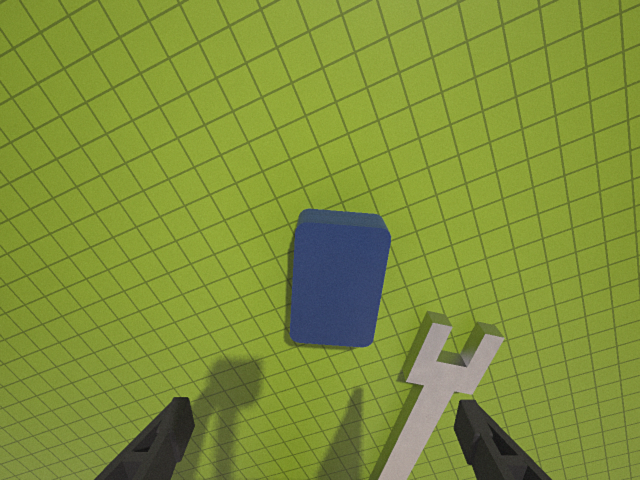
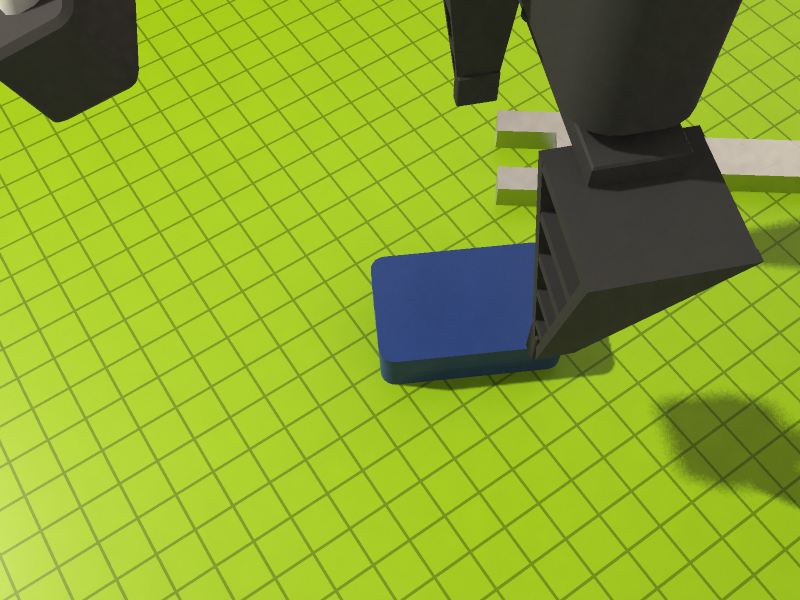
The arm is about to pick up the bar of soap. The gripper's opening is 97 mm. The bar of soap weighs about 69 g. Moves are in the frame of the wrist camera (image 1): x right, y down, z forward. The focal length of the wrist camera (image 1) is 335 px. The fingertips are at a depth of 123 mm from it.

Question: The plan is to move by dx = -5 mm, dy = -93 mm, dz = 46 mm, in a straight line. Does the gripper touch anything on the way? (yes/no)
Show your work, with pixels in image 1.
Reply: Path of the gripper's tip: (323, 412) to (313, 181)
Height above the table: 94 mm to 15 mm
Nothing is in the way.
Answer: no

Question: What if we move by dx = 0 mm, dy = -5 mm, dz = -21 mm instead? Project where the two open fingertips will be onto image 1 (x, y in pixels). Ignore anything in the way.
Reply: (167, 431) and (483, 434)

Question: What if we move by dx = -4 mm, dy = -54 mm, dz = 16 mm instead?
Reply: (198, 264) and (431, 264)

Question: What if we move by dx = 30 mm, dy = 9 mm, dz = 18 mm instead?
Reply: (279, 411) and (509, 413)
